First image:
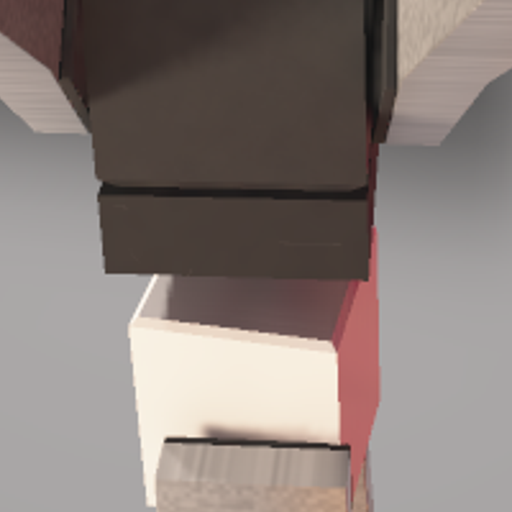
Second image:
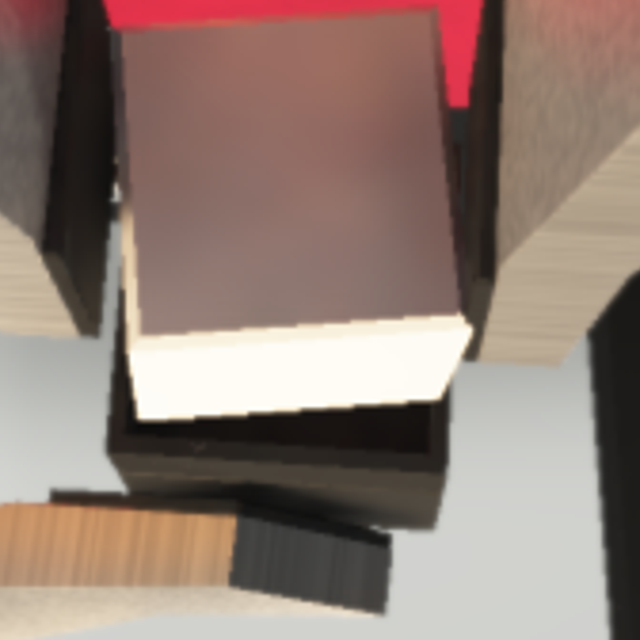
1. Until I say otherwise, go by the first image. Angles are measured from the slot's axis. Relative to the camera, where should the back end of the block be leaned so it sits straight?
Toward the camera
